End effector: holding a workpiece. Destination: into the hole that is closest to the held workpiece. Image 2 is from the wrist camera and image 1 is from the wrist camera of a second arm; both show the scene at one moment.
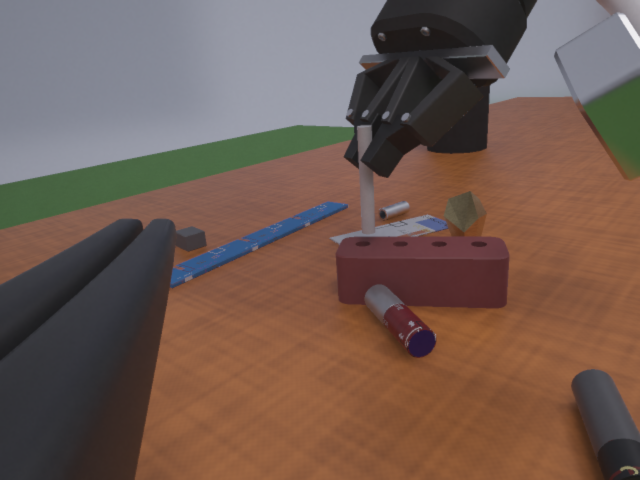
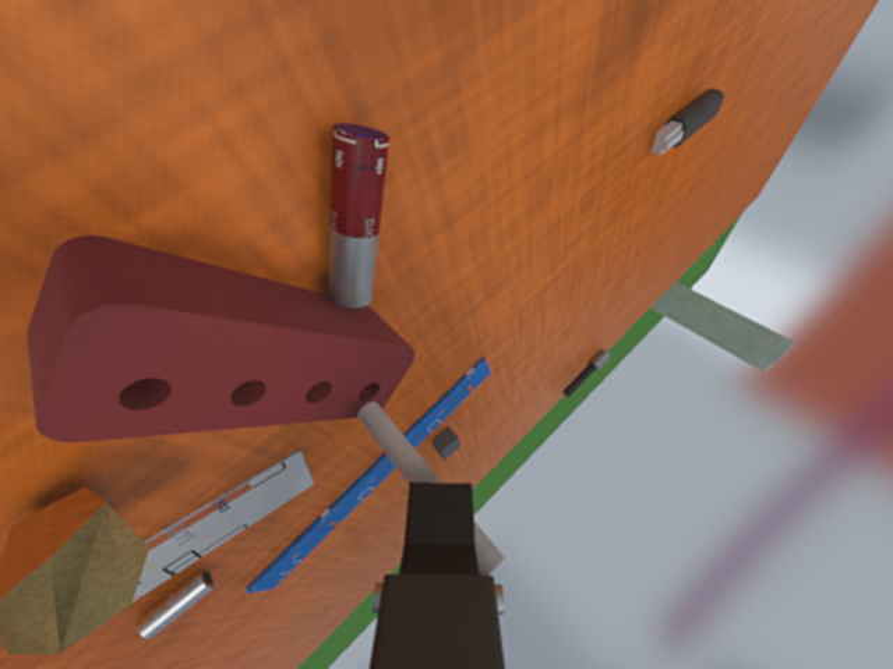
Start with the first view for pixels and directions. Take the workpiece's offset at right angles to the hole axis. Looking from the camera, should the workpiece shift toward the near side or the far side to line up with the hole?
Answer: Near side

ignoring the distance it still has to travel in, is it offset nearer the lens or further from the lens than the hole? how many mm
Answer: further from the lens, 2.7 mm

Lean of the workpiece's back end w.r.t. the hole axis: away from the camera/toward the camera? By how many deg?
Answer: 0°

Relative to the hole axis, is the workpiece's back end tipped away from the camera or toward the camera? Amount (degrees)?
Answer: 0°

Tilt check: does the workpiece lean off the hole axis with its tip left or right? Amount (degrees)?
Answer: 0°

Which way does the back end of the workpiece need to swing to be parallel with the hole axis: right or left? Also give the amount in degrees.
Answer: 0°

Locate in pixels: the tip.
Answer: (368, 232)

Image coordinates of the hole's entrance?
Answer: (362, 243)

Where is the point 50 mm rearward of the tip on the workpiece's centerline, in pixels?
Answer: (364, 141)

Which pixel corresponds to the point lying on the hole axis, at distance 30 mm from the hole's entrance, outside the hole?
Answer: (360, 191)

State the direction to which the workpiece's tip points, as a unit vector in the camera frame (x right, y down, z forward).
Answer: [0.07, 0.94, 0.34]

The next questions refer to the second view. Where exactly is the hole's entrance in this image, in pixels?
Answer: (369, 392)

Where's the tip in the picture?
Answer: (367, 410)

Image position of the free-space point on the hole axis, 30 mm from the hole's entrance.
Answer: (423, 457)

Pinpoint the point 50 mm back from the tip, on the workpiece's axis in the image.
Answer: (472, 541)

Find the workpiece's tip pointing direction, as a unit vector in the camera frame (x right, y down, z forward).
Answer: [-0.65, -0.57, 0.51]

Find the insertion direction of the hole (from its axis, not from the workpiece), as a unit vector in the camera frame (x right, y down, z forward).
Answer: [-0.65, -0.57, 0.51]

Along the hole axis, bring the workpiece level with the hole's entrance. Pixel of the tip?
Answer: (358, 399)

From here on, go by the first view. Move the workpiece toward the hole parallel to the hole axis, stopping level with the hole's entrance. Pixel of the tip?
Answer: (369, 241)

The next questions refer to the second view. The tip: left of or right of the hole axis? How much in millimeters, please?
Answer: Left, 4.3 mm
